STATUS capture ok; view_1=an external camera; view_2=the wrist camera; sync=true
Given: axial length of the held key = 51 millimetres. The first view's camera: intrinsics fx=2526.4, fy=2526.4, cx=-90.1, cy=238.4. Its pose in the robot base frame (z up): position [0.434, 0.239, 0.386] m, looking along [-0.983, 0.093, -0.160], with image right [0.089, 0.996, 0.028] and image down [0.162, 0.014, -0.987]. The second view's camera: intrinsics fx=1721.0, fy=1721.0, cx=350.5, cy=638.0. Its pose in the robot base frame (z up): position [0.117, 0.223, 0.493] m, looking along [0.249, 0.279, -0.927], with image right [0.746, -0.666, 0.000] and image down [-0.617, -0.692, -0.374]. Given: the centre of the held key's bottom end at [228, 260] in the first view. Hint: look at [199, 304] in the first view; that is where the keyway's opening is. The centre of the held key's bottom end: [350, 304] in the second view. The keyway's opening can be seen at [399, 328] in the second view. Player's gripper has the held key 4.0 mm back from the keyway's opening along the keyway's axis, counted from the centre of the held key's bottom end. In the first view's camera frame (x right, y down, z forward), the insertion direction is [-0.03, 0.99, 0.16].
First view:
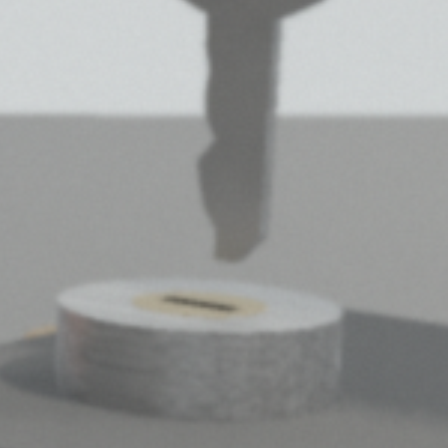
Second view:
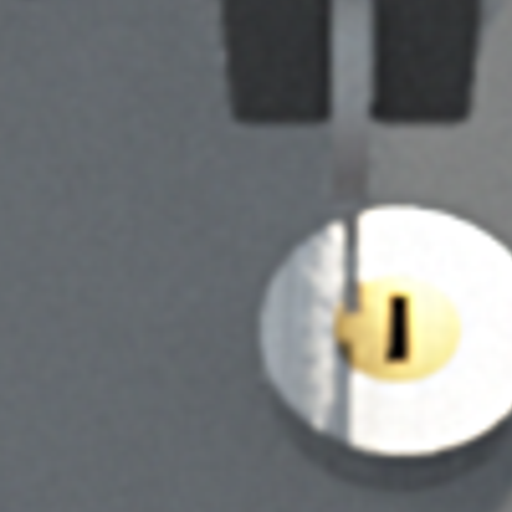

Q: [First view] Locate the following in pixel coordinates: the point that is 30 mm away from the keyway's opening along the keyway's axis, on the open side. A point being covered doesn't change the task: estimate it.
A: [213, 8]
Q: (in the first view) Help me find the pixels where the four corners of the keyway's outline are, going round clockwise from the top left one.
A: [156, 300], [170, 296], [242, 308], [228, 312]
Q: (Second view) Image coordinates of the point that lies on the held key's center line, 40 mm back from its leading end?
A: [350, 21]
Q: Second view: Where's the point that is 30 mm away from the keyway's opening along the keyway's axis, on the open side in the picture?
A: [408, 142]
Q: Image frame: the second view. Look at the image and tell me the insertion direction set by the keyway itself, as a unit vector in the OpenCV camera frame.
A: [0.00, 0.37, 0.93]
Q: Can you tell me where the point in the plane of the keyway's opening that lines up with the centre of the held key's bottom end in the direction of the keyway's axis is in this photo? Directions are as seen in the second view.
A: [350, 325]
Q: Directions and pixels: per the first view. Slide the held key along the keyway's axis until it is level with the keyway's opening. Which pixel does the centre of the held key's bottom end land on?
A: [226, 298]
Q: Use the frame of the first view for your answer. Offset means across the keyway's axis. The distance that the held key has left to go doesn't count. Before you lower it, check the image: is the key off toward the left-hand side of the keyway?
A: No
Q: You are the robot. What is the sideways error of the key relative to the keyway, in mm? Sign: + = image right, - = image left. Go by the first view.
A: +2.7 mm
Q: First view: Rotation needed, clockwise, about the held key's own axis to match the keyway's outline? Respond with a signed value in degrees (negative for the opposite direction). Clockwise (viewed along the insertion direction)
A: 3
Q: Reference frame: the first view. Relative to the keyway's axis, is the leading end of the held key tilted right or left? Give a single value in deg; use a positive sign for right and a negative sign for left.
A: -1
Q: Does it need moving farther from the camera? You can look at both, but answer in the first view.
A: No.
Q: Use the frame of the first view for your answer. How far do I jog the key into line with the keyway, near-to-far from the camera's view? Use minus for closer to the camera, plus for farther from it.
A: -4.2 mm
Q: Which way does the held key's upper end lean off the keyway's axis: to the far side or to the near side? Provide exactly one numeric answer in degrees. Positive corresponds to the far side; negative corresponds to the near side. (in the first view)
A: 0
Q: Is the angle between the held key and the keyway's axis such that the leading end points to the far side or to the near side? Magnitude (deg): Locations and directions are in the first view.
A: 0°
